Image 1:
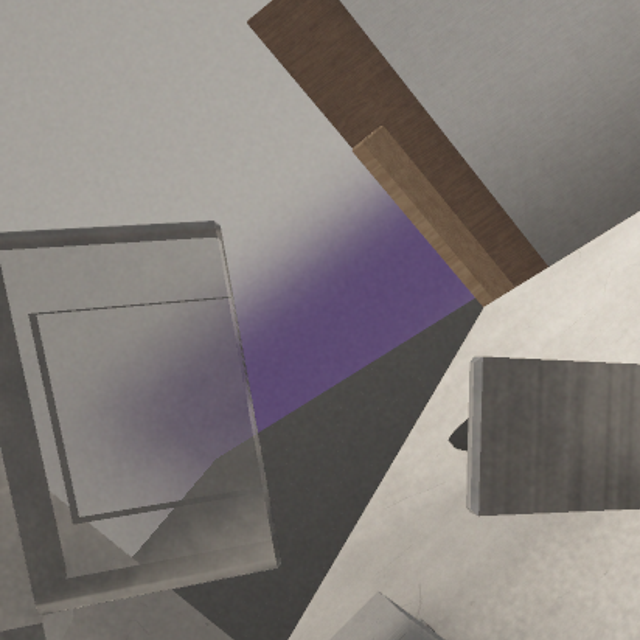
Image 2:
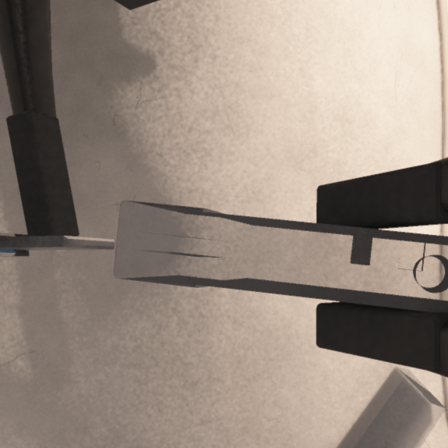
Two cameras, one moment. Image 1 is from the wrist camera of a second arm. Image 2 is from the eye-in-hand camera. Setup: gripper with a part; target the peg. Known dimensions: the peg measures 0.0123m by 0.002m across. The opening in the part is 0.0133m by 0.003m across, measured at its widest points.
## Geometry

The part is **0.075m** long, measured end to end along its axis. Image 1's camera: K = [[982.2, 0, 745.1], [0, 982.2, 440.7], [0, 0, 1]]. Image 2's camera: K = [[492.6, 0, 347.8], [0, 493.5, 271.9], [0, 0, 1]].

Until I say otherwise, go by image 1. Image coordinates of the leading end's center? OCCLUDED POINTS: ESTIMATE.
(250,394)

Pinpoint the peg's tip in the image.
(469,435)

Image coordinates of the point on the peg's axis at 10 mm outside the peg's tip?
(332,435)

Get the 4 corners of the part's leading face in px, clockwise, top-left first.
(219,218), (282,569), (274,537), (220,237)

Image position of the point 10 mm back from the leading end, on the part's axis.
(77,416)

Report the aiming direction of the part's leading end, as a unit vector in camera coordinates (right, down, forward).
[0.88, -0.16, 0.45]

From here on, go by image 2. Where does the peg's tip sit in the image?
(92,243)

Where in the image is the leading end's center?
(152,242)

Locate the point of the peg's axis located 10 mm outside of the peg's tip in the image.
(137,242)

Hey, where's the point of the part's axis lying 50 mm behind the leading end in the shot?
(440,273)

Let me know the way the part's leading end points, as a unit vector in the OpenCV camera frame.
[-0.99, -0.11, 0.10]

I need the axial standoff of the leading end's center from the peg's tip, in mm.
15.3 mm

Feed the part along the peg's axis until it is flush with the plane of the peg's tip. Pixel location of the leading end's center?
(80,242)

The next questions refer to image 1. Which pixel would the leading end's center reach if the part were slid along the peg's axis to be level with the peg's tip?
(470,399)

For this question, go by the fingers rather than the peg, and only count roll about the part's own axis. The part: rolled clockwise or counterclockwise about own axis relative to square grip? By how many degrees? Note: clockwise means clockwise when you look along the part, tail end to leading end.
Counterclockwise, 1 degree

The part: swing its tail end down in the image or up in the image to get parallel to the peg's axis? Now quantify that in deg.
Up, 9 degrees

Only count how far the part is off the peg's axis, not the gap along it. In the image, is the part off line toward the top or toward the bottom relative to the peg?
Toward the top

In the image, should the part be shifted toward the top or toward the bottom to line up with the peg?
Toward the bottom

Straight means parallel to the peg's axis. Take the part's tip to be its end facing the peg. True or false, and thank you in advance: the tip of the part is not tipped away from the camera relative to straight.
True

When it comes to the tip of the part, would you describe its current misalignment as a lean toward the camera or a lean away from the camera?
Toward

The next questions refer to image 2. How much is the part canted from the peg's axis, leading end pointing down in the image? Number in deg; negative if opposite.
-6

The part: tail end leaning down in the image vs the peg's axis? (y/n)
Yes

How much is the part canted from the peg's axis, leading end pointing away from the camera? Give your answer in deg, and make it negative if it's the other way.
-9

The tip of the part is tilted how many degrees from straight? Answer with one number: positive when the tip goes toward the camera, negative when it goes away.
+9°
